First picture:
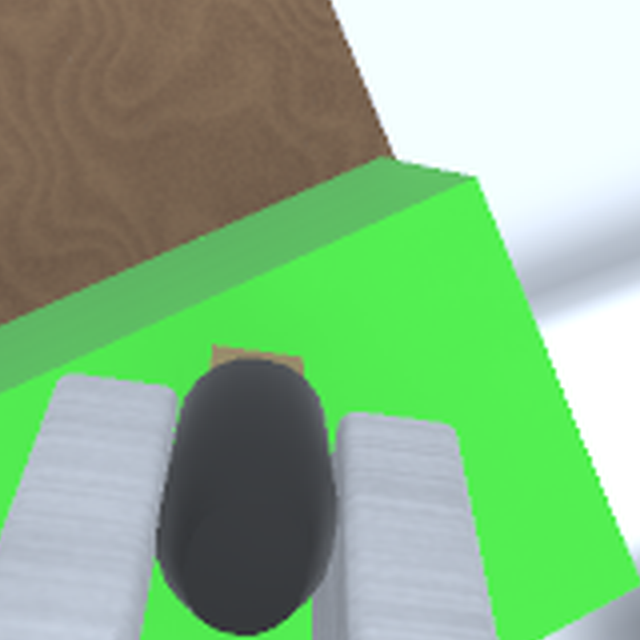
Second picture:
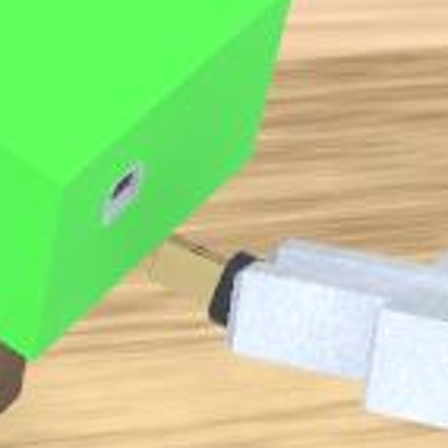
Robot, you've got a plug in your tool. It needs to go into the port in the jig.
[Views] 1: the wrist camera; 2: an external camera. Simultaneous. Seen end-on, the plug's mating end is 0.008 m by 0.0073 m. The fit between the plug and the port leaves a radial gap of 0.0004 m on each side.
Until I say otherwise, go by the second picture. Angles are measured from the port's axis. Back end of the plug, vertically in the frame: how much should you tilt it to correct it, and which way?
8°, down
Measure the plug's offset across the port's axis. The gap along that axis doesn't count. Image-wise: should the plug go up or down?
Up
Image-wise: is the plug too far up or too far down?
Too far down
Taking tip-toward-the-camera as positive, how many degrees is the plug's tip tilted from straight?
5 degrees
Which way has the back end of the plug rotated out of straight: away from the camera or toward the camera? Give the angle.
Away from the camera, 5°
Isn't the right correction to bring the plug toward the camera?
Yes
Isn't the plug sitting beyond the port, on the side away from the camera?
Yes
